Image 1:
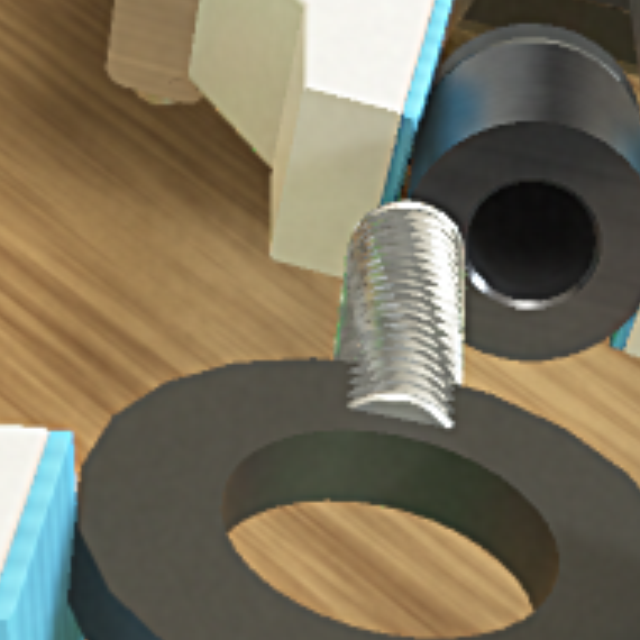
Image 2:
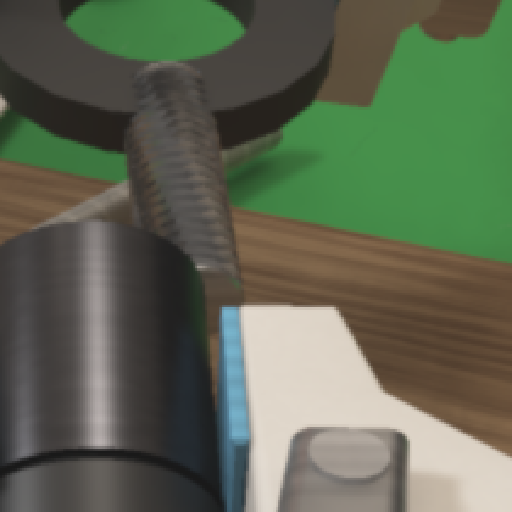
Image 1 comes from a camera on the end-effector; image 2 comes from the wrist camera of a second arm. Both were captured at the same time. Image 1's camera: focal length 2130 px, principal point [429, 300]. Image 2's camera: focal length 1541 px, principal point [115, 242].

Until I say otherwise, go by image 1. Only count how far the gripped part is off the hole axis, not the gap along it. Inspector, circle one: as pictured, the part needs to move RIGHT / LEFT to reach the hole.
Right
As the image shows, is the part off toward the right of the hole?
No
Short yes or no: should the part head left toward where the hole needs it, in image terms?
No
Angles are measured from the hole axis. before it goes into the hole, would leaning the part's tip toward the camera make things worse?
yes
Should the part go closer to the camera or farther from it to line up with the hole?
Closer
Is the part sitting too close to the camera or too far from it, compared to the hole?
Too far
